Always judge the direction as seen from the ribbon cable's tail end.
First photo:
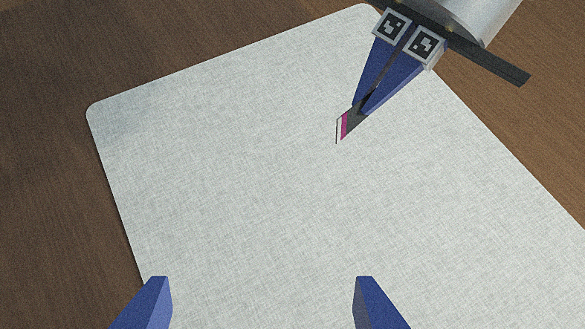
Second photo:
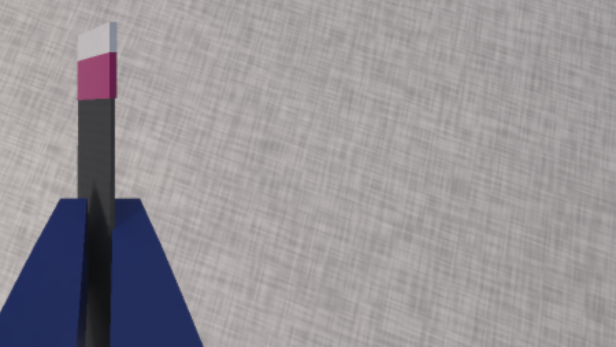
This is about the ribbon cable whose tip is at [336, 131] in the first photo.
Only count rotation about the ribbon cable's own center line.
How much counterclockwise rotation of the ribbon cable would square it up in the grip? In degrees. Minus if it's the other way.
+17
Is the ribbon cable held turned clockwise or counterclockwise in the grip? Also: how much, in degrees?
17 deg clockwise
